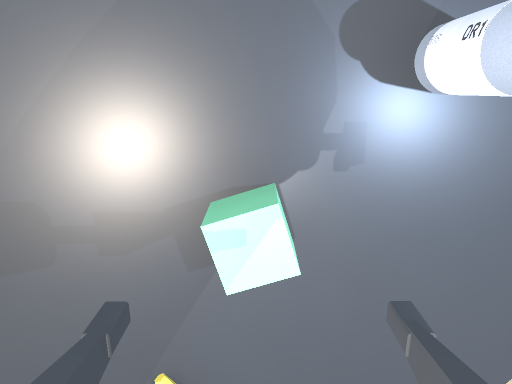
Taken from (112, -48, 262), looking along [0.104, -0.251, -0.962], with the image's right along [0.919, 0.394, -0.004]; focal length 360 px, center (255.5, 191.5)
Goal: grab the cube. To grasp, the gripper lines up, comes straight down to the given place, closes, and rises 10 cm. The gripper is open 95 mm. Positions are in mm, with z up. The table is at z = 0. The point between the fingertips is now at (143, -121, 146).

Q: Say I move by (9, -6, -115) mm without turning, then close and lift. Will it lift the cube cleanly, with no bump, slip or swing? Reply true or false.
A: true
